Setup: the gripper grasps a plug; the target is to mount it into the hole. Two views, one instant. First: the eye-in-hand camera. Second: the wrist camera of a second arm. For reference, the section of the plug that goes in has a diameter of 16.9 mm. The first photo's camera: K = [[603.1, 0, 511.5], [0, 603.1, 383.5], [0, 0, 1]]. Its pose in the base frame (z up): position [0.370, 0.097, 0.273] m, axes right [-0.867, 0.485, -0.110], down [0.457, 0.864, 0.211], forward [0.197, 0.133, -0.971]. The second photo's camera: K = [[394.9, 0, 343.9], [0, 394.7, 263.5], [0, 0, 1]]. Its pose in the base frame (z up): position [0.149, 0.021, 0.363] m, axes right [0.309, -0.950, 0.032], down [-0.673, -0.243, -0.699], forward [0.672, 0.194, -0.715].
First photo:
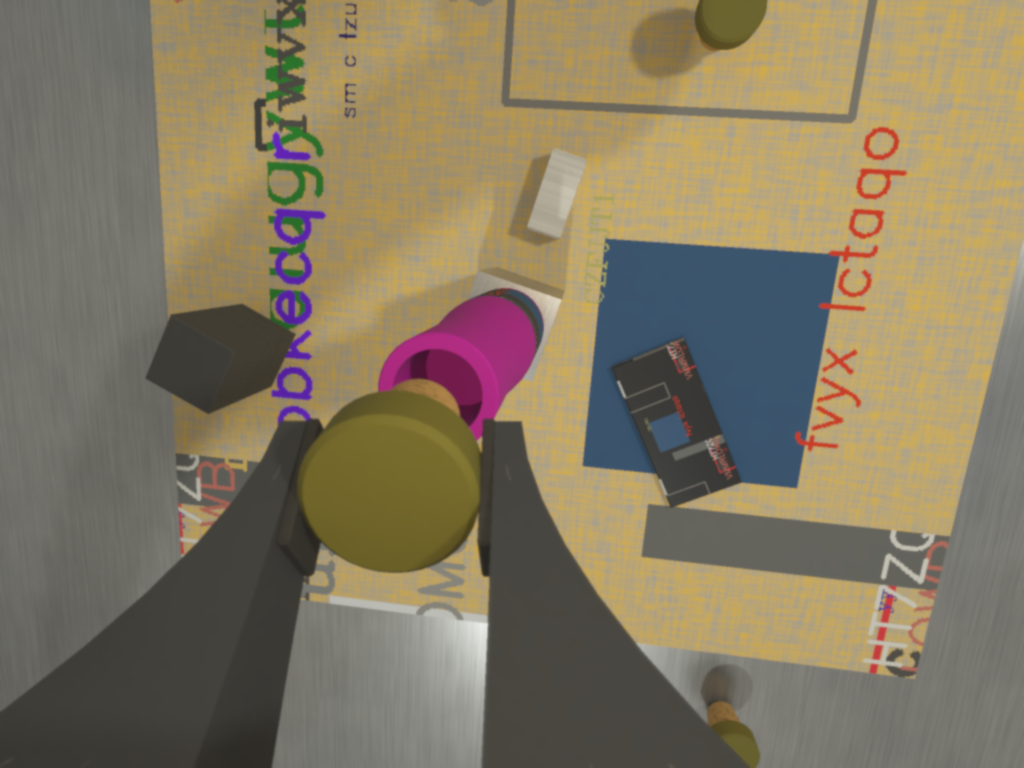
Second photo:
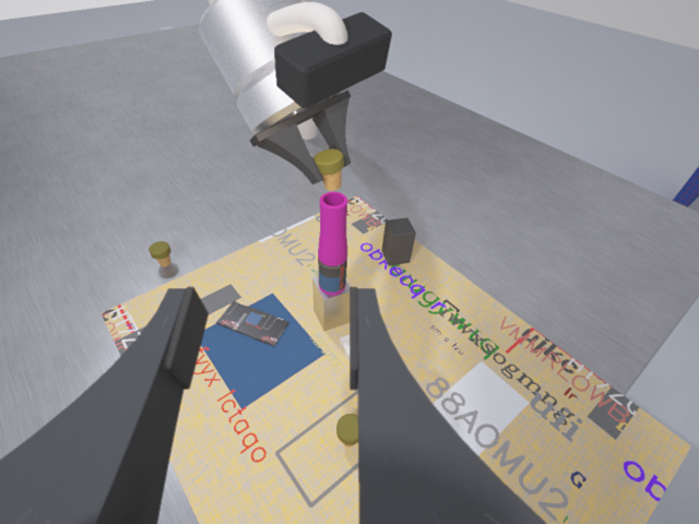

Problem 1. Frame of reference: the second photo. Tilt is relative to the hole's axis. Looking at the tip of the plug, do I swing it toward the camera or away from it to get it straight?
Away
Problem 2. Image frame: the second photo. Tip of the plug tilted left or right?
Right
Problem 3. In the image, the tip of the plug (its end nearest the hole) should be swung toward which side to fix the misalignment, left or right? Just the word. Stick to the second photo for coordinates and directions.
left
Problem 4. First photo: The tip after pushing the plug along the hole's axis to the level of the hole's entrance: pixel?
[437, 398]
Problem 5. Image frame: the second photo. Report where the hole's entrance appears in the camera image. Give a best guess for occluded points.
[333, 199]
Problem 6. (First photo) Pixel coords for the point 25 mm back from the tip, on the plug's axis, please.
[390, 492]
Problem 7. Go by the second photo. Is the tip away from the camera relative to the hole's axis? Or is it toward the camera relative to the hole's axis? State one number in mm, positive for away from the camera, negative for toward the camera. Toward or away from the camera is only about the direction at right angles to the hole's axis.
0.5
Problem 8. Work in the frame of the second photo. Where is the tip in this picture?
[333, 186]
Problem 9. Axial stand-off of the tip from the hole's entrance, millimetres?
13.1 mm
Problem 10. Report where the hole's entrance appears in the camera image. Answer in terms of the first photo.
[437, 394]
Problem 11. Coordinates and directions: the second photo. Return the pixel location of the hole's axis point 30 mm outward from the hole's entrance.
[334, 168]
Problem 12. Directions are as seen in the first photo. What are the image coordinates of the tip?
[420, 416]
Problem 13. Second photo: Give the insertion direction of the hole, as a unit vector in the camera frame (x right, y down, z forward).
[-0.03, 0.70, 0.71]
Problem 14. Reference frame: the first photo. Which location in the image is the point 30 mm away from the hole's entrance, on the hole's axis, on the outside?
[389, 442]
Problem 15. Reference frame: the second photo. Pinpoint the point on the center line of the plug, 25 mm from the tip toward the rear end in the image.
[328, 158]
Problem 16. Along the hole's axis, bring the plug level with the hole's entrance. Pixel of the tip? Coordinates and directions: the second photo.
[333, 199]
